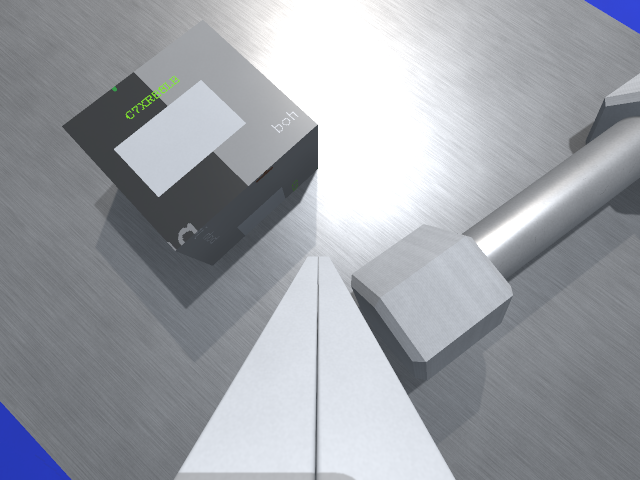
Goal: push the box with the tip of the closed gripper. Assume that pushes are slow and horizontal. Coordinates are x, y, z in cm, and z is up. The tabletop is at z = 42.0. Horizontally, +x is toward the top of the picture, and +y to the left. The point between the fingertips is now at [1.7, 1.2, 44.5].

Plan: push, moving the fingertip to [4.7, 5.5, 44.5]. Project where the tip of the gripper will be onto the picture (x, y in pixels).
[215, 194]

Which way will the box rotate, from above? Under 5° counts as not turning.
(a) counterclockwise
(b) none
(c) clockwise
c
